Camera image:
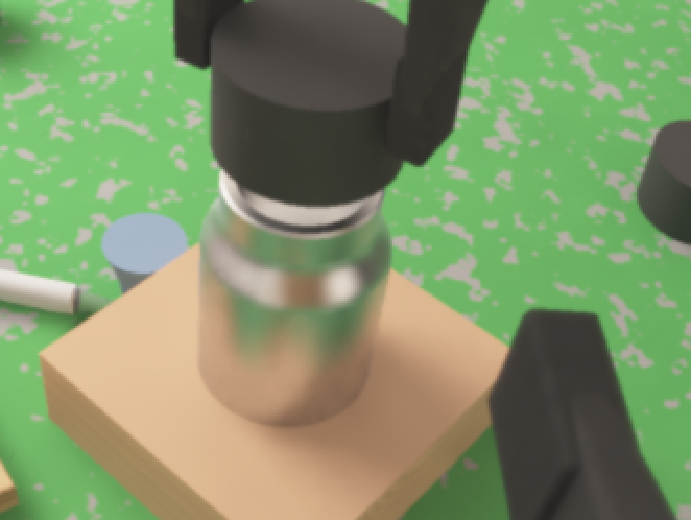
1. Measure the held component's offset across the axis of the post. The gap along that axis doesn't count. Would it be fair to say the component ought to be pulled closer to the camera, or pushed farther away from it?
pushed
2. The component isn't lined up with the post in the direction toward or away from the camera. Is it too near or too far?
Too near
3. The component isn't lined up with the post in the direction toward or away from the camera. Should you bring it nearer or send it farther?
Farther
